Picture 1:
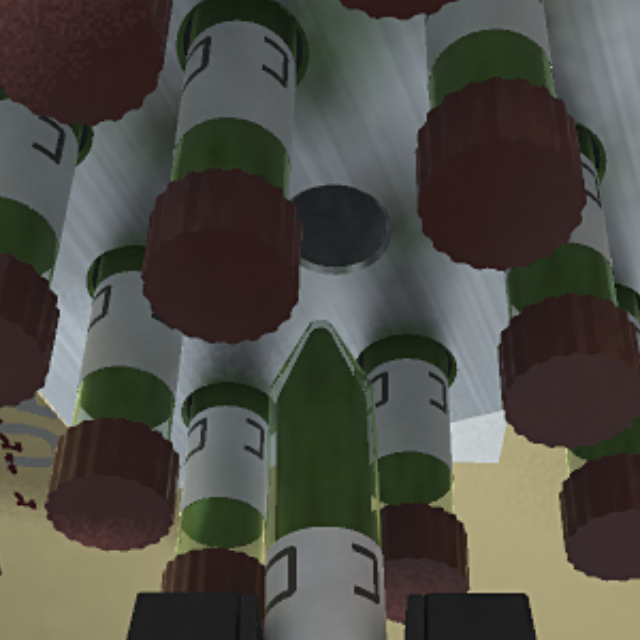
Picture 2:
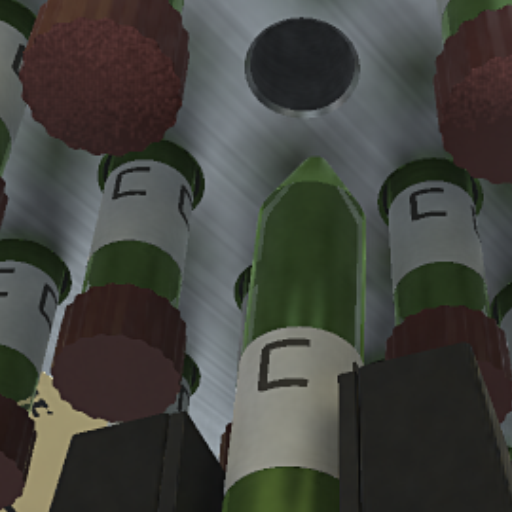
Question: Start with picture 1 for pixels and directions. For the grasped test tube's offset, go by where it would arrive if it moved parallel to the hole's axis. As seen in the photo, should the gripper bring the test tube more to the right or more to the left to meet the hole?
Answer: It should bring it more to the right.
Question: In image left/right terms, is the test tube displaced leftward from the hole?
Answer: Yes
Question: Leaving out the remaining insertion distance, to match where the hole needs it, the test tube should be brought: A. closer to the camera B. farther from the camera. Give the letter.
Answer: B
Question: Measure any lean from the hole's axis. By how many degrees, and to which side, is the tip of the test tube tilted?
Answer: 2° to the left
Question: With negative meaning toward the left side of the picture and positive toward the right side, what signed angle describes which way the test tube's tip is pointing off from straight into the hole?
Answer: -2°
